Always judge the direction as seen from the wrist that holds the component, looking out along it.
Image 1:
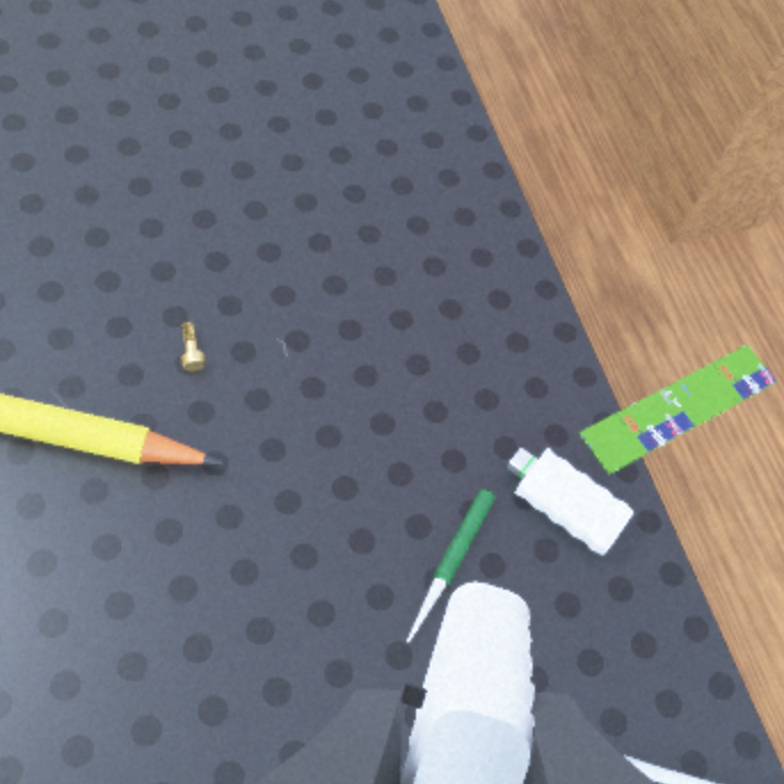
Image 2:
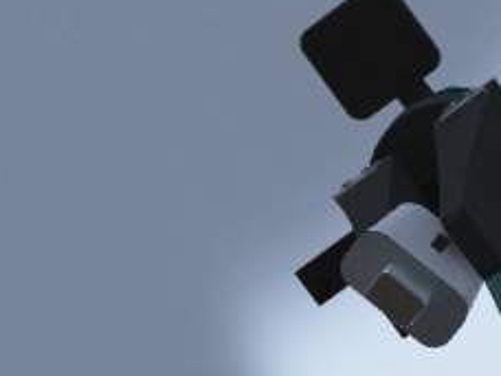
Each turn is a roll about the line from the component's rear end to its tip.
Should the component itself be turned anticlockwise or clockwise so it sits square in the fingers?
anticlockwise
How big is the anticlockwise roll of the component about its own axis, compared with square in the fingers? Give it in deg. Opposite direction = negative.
-16
